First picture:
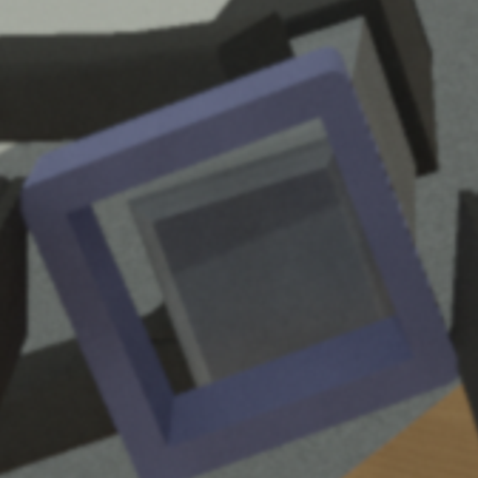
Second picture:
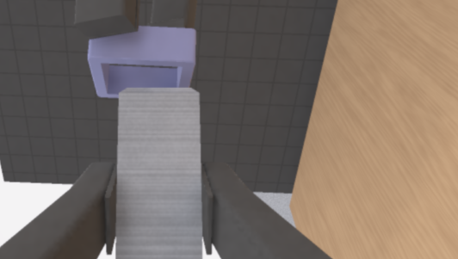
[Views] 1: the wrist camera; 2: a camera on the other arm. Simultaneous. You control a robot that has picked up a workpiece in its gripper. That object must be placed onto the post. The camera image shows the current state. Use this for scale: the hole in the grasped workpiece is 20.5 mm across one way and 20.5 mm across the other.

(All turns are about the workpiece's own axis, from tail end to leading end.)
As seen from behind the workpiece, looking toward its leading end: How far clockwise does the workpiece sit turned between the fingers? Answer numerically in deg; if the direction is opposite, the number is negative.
-23
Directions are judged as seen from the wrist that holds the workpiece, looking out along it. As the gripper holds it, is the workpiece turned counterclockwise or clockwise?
Counterclockwise
